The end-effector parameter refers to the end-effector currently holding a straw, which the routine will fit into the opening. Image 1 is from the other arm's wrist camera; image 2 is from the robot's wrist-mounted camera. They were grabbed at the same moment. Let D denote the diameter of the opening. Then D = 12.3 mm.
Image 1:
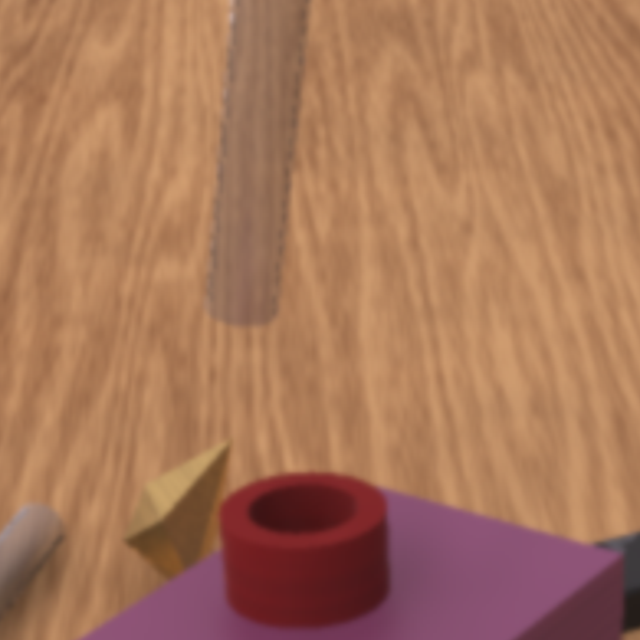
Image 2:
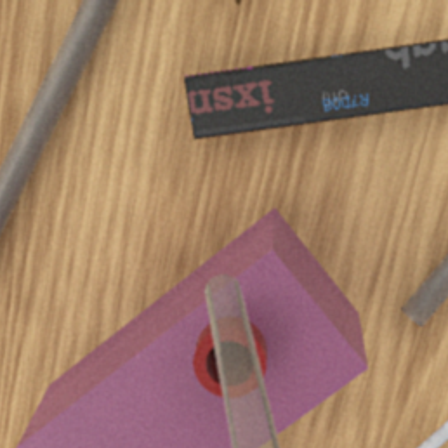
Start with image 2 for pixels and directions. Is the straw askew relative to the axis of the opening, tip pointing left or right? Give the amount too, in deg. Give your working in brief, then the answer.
Tip at [223, 291]
50 mm back along its center line: [243, 390]
If it were straight, that would be at [209, 364]
The difference has a component of 38.2 px right
At about 5.13 px/mm, that's 38.2 / 5.13 = 7.4 mm
Its tail end leans asin(7.4 / 50) = 9° that way, so its tip points left
So: left, 9 degrees

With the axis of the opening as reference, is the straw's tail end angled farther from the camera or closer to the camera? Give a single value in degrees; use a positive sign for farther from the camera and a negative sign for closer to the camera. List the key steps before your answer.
If it were straight, the straw would be seen about 17° from end-on
It's seen about 23° from end-on
Its tail end leans 23 - 17 = 6° farther from the camera, so its tip points closer to the camera
So: 6

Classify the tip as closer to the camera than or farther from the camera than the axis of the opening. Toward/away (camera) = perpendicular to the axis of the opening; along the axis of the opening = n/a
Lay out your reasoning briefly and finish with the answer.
Image 2: tip at [223, 291], opening at [229, 364]
Image 1: tip at [241, 310], opening at [302, 508]
Let g be the gap along the axis, d the offset away from image 2's camera, and s the offset to the right in image 2
s ≈ -4.4 mm
In image 2 it looks -16.5 mm out along the axis: 0.34 g + 0.94 d + 0.02 s = -16.5
In image 1 it looks 23.2 mm out along the axis: 0.9 g - 0.44 d + 0.02 s = 23.2
Solving: g = 14.7 mm, d = -22.8 mm
So: closer

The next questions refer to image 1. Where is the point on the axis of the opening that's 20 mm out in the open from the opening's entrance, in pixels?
[292, 339]

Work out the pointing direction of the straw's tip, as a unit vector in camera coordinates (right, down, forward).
[-0.10, 0.82, 0.56]

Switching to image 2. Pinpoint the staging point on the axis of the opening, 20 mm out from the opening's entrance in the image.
[225, 392]

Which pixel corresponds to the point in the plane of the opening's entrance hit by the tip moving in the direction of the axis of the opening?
[226, 274]

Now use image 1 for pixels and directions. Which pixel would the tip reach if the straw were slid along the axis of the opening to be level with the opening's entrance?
[250, 426]

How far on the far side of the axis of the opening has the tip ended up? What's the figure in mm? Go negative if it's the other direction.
22.6

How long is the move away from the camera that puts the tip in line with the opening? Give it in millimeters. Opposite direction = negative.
-22.6
